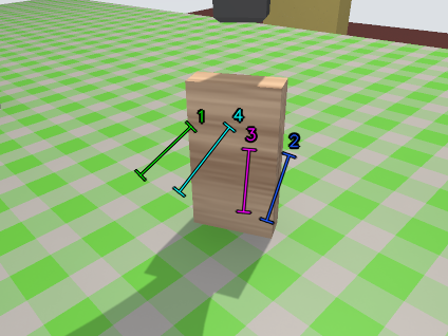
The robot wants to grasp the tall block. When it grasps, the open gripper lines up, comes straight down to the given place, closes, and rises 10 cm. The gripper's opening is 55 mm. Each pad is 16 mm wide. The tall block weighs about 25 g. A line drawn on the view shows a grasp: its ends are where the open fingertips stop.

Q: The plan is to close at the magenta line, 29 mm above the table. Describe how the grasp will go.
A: It's held firmly, and lifts cleanly.
